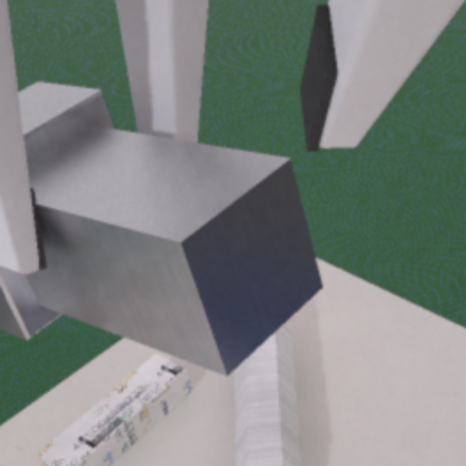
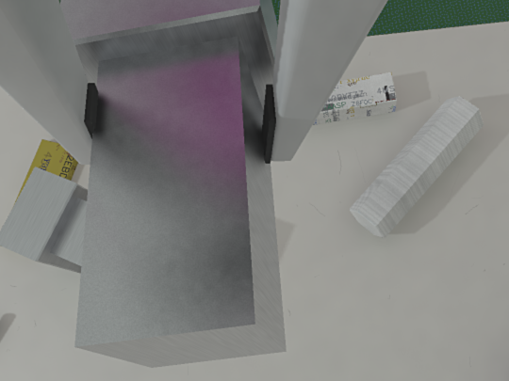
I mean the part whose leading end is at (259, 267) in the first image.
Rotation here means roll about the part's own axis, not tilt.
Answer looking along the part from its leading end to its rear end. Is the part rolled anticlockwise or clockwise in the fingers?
anticlockwise

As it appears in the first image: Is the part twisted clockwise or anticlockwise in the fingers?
anticlockwise

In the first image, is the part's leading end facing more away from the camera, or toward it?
toward
